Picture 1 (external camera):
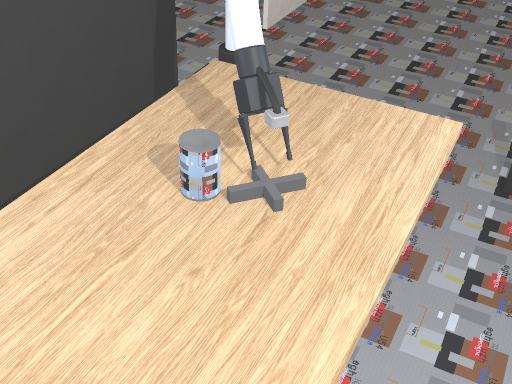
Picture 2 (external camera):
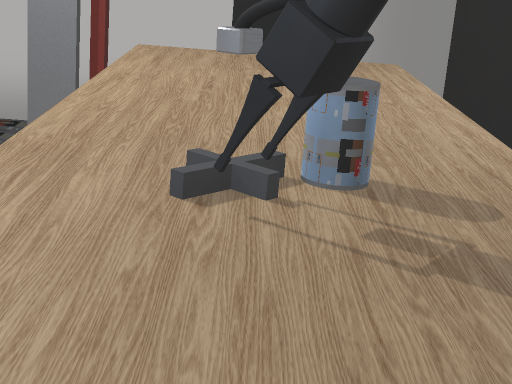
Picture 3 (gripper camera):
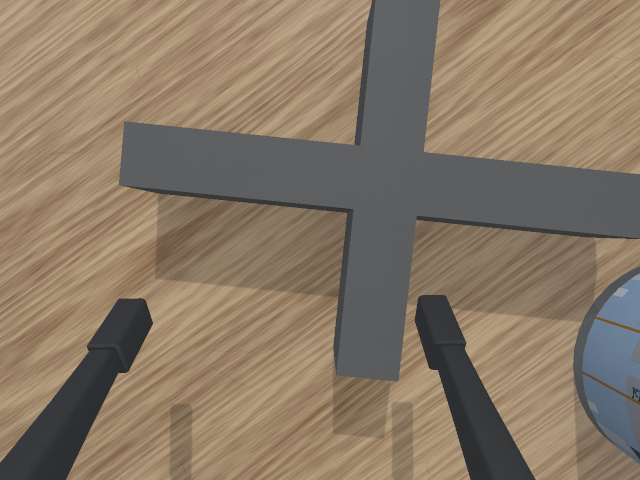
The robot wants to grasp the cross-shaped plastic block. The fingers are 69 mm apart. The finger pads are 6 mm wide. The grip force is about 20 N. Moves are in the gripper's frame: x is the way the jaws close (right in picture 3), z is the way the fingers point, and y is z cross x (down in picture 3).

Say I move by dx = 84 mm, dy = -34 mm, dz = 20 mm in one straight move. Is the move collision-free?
No

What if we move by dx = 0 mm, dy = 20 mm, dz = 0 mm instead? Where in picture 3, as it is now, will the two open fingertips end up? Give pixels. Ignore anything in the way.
(166, 362) and (407, 360)

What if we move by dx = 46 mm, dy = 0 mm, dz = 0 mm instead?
(325, 309) and (591, 306)

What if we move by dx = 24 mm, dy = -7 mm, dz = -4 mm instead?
(234, 298) and (520, 294)

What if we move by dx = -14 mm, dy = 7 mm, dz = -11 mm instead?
(82, 361) and (363, 358)
